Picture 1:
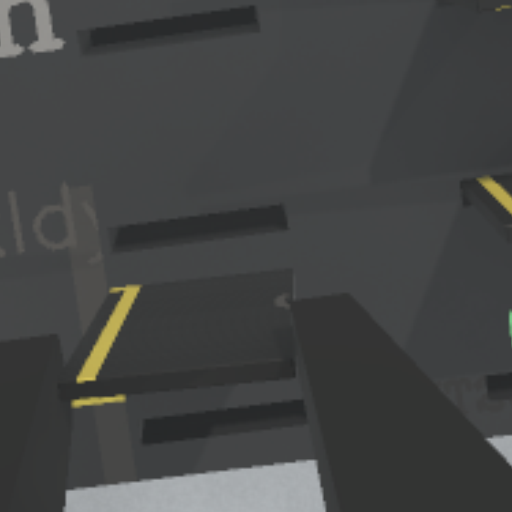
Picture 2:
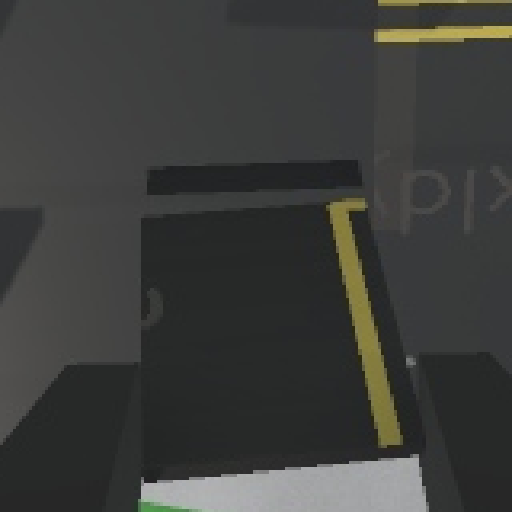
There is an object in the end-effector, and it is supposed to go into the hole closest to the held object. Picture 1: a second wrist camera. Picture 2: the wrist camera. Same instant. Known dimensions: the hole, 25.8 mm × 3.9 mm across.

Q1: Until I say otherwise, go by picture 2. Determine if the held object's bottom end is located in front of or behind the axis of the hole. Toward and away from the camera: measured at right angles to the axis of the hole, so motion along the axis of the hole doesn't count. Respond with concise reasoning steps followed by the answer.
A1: Picture 2: leading end at (253, 214), hole at (254, 177)
Picture 1: leading end at (202, 285), hole at (197, 229)
Let g be the gap along the axis, d the offset away from picture 2's camera, and s the offset to the right in picture 2
s ≈ -0.3 mm
In picture 2 it looks 3.9 mm out along the axis: 0.56 g + 0.83 d = 3.9
In picture 1 it looks 7.2 mm out along the axis: 0.3 g - 0.93 d + 0.2 s = 7.2
Solving: g = 12.5 mm, d = -3.8 mm
Final answer: In front

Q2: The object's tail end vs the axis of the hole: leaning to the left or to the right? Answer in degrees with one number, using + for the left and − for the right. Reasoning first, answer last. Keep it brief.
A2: Leading end at (253, 214)
30 mm back along its center line: (283, 443)
If it were straight, that would be at (261, 425)
The difference has a component of 22.1 px to the right
At about 11.76 px/mm, that's 22.1 / 11.76 = 1.9 mm
Its tail end leans asin(1.9 / 30) = 4° that way, so its leading end points to the left
Final answer: -4

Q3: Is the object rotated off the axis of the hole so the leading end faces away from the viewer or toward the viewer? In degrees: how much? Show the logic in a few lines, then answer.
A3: If it were straight, the object would be seen about 36° from end-on
It's seen about 40° from end-on
Its tail end leans 40 - 36 = 4° away from the viewer, so its leading end points toward the viewer
Final answer: Toward, 4 degrees

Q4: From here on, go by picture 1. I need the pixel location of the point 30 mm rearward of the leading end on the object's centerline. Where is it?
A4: (176, 372)

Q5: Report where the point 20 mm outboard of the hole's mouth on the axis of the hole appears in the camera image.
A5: (194, 278)

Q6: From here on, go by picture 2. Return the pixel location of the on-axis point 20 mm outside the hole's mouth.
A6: (258, 287)

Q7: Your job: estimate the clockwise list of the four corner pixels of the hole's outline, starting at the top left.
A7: (144, 168), (363, 159), (363, 186), (146, 195)

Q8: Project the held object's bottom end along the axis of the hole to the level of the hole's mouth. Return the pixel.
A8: (251, 150)

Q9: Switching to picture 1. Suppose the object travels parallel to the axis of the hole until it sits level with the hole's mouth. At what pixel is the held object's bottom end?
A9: (203, 254)

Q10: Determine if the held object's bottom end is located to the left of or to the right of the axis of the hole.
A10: Right

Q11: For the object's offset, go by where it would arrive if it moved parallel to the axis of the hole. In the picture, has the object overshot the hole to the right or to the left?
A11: It has overshot to the right.
